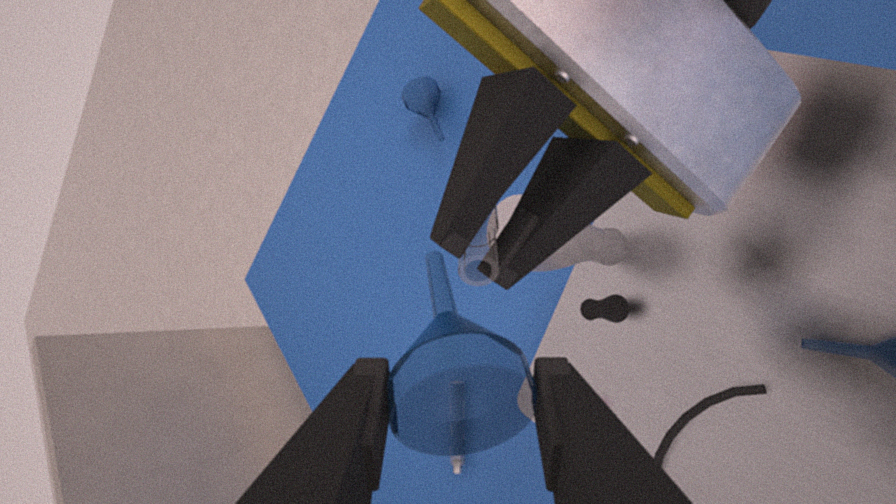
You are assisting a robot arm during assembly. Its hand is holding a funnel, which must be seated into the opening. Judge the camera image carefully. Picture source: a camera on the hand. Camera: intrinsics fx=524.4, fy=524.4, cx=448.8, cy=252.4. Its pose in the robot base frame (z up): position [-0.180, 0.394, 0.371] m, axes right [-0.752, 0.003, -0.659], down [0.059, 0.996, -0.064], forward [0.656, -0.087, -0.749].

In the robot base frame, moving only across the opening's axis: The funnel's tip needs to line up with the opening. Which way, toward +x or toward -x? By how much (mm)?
-x, 8.7 mm

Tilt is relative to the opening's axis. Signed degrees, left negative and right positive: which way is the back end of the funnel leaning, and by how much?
+9°

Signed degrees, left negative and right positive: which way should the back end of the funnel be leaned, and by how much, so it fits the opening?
-9°

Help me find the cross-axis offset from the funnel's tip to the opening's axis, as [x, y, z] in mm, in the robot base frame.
[-8.7, 4.7, -13.1]

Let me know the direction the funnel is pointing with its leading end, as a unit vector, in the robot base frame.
[0.58, -0.68, -0.45]

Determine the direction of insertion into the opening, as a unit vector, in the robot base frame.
[0.47, -0.68, -0.56]

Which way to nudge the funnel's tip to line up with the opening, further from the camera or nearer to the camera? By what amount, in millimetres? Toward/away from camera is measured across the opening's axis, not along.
Further, 6.3 mm

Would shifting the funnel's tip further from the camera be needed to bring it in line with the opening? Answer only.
Yes

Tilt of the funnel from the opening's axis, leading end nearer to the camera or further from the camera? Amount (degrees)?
0 deg

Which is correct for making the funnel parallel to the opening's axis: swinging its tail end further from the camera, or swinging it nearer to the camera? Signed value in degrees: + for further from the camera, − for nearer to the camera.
0
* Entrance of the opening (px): (478, 271)
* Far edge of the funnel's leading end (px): (434, 264)
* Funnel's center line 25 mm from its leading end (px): (444, 309)
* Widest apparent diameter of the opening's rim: 28 px
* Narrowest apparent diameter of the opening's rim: 21 px
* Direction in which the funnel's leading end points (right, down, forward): [-0.15, -0.61, 0.78]
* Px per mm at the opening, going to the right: 2.9
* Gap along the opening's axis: 0.6 mm
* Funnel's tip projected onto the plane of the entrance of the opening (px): (434, 256)
